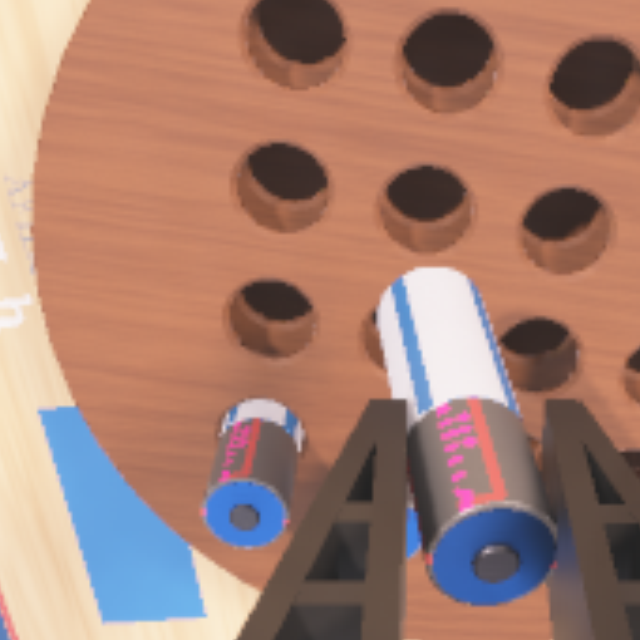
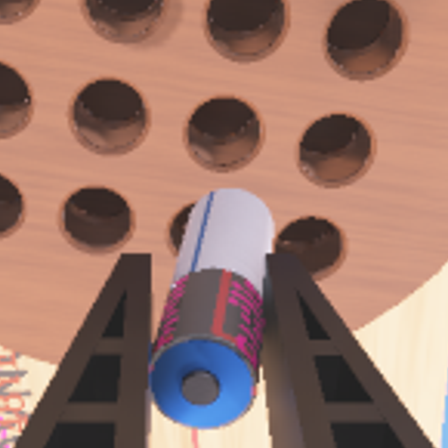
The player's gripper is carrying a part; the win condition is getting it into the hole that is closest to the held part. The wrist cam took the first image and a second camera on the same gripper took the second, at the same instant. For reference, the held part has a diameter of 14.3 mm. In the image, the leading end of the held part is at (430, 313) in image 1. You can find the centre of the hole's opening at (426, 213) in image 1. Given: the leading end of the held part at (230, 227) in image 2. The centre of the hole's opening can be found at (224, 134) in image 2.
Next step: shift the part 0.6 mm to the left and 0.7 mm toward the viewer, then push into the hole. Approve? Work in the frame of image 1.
No. That move goes the wrong way. Tilt the part's tail end 7.4° to the left and 4.6° toward the viewer, pivoting on its leading end. Shift the part 0.6 mm to the left and 0.7 mm away from the viewer. Then guide it straight in.
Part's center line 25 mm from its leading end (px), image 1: (458, 419)
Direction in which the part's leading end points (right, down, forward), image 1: [-0.15, -0.64, 0.76]
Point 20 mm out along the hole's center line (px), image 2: (229, 177)
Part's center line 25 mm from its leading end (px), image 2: (218, 294)
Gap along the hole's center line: 38.2 mm
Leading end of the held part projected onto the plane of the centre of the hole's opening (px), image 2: (220, 137)
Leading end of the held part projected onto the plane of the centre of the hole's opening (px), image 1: (429, 209)

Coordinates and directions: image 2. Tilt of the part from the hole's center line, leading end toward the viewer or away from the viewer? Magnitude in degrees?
5.6° away

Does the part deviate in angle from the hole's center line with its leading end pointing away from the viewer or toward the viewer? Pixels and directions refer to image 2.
Away
